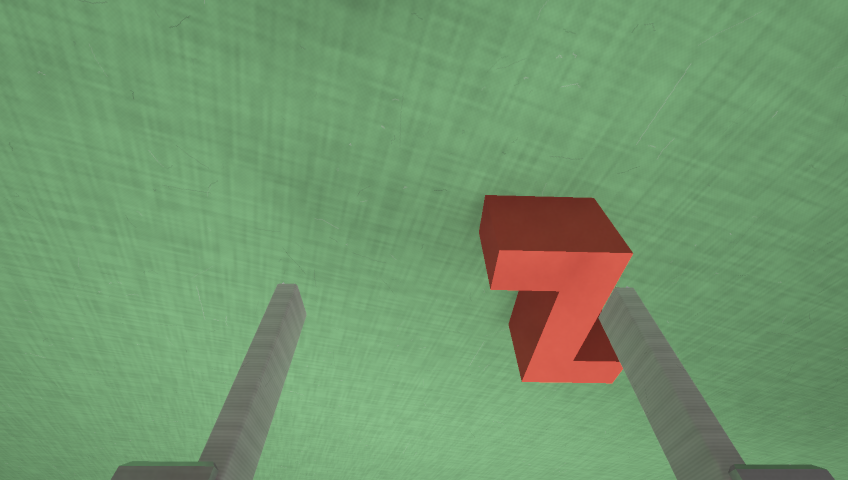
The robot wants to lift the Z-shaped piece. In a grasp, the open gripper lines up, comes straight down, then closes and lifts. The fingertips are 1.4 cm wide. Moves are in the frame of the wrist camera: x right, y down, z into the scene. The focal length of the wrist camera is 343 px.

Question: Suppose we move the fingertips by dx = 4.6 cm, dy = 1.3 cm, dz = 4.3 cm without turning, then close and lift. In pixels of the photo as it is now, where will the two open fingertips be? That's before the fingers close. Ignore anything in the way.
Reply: [455, 312] and [662, 314]

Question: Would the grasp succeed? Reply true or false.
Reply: true
